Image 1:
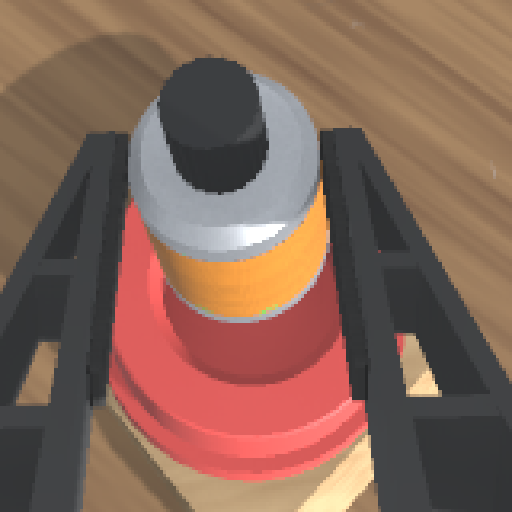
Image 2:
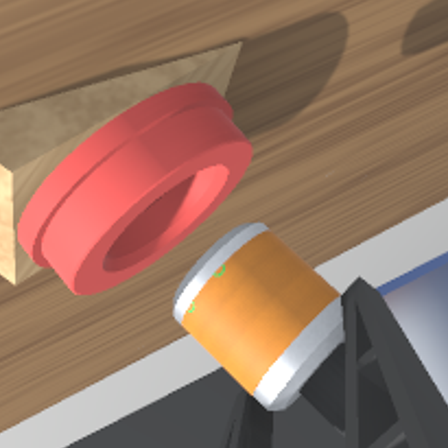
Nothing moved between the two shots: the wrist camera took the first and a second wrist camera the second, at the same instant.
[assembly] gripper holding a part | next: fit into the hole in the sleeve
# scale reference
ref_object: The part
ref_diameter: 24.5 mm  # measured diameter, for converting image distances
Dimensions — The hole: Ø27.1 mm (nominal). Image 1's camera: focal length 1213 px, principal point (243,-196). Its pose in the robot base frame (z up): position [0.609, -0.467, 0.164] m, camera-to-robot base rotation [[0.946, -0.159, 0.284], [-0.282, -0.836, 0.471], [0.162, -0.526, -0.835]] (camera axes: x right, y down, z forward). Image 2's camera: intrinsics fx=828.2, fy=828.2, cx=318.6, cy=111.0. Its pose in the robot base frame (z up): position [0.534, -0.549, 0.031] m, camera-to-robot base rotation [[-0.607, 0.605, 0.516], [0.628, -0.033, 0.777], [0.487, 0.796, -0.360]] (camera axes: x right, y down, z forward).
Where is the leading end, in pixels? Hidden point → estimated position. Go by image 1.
(244,240)

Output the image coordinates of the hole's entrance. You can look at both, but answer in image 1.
(251,277)

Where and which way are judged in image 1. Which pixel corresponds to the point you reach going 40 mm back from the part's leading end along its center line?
(209,103)

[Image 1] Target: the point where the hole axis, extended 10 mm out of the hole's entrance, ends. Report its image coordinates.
(251,250)

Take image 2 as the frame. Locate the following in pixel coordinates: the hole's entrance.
(167,219)

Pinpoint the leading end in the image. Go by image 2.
(213,263)

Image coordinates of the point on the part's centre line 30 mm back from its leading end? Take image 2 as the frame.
(326,372)

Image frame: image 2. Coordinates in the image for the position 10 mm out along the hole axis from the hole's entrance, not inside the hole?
(199,257)

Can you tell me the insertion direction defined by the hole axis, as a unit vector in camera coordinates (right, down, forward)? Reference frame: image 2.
[-0.67, -0.71, 0.24]

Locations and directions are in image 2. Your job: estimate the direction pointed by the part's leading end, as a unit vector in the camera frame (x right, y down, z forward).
[-0.74, -0.63, 0.26]

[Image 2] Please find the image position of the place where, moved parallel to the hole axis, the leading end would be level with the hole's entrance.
(172,215)

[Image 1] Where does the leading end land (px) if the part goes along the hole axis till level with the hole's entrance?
(243,274)

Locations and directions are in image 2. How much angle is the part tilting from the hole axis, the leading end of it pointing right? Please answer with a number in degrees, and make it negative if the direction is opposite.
-6

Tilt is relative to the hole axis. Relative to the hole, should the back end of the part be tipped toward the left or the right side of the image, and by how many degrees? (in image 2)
Toward the left side, 6 degrees

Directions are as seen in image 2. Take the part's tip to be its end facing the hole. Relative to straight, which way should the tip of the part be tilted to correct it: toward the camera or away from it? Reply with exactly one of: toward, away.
toward

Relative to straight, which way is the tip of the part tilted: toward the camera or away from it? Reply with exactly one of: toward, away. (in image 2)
away
